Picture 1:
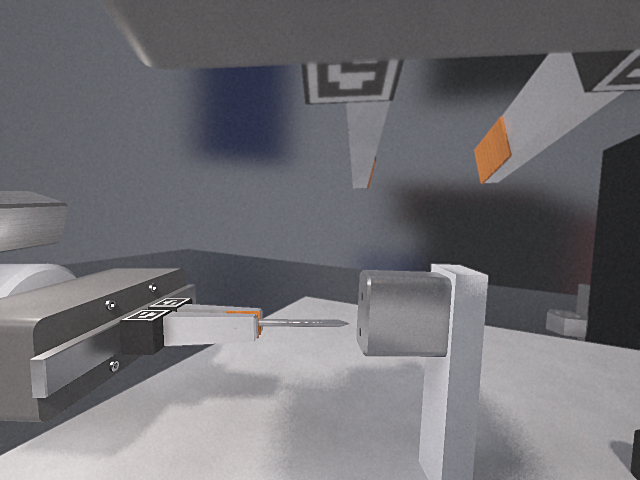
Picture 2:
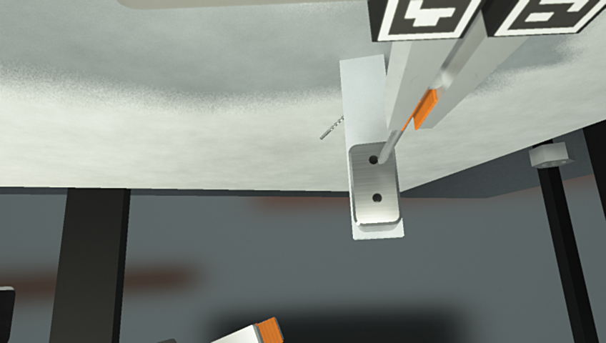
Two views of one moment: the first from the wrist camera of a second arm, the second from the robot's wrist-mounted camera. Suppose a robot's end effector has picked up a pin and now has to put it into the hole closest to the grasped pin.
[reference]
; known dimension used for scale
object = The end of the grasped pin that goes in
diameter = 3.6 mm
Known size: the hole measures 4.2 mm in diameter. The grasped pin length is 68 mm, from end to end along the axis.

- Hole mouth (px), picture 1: [360, 332]
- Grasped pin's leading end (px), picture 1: [349, 323]
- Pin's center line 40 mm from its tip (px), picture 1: [270, 322]
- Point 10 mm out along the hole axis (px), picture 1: [339, 331]
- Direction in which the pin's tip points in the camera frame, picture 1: [1.00, -0.02, -0.10]
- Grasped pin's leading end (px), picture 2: [379, 163]
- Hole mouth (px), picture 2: [373, 159]
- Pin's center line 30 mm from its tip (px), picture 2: [395, 135]
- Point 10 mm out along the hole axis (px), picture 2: [373, 153]
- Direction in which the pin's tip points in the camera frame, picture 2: [0.02, 0.31, 0.95]
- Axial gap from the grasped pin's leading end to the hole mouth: 5.1 mm
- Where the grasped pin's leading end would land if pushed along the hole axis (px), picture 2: [379, 166]
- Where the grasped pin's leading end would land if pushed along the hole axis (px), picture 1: [359, 323]
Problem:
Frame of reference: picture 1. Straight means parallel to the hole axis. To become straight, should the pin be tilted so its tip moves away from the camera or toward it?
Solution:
It should be tilted so its tip moves away from the camera.
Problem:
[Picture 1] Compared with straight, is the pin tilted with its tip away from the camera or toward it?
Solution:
It's tilted with its tip toward the camera.
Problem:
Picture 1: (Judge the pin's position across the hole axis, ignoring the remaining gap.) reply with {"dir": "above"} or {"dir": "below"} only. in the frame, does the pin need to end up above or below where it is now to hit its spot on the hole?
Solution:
{"dir": "below"}
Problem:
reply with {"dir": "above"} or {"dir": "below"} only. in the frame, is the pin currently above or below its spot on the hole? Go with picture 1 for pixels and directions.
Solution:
{"dir": "above"}
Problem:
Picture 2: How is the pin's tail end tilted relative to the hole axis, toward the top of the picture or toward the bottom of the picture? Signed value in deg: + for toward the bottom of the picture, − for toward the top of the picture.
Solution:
-5
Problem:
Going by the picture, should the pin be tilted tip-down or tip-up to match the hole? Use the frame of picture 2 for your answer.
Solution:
tip-up
